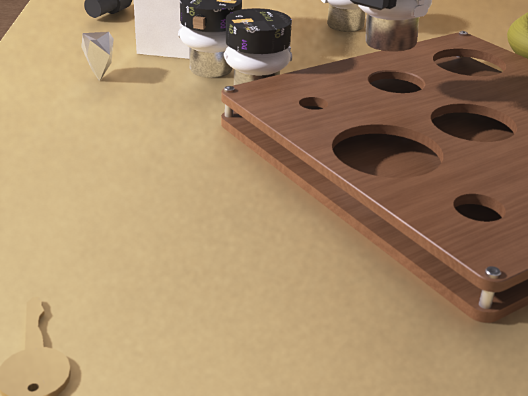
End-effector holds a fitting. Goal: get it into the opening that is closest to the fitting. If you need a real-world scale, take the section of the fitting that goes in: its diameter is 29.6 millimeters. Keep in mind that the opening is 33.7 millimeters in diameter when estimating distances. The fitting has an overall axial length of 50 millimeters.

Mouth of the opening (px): x=396, y=81
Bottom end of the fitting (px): x=391, y=43
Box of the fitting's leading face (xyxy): [366, 35, 415, 51]
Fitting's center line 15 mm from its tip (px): x=392, y=17
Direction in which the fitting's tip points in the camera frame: [0.02, 0.86, 0.50]
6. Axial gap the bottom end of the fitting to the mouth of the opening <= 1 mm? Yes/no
No
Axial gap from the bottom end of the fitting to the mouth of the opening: 29.2 mm
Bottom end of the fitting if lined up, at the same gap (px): x=402, y=35
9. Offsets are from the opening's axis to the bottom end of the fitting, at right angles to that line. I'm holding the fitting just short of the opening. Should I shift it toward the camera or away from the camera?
I should shift it away from the camera.
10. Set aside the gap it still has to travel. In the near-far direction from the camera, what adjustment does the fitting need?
Move it farther from the camera.
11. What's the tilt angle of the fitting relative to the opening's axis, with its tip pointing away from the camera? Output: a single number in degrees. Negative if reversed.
-1
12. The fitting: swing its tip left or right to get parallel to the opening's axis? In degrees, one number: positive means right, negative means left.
-3
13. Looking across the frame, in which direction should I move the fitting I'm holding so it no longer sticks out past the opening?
To the right.
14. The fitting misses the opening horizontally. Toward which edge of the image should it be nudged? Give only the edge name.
right
